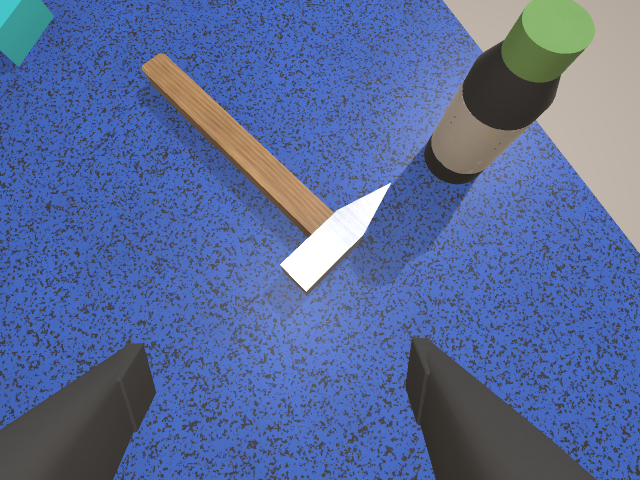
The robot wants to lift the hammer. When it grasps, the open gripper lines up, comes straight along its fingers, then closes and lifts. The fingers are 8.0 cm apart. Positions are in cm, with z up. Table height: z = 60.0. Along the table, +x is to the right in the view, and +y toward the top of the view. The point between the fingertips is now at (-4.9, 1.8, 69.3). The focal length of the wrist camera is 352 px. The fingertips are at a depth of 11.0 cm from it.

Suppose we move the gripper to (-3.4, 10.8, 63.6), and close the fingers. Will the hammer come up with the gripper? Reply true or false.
false

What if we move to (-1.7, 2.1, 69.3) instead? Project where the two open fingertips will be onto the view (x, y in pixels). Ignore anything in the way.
(255, 356) and (506, 351)

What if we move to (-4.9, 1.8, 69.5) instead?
(148, 369) and (409, 363)

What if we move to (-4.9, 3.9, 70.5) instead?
(142, 294) and (413, 289)
